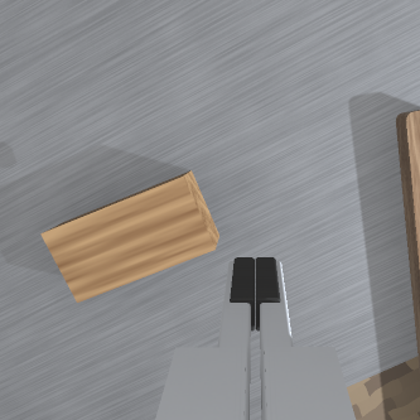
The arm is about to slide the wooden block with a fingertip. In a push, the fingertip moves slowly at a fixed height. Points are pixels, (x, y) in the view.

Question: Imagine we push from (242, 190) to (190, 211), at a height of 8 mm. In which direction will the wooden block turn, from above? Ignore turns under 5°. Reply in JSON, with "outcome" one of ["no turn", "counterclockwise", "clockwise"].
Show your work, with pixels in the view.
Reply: In the view, it goes mostly left.
The center of mass is at (136, 234). Projected to the push's height, it's at (139, 231).
The push's line passes through the center of mass.
Pushing left, through the center of mass, slides it with almost no turn.
Answer: {"outcome": "no turn"}
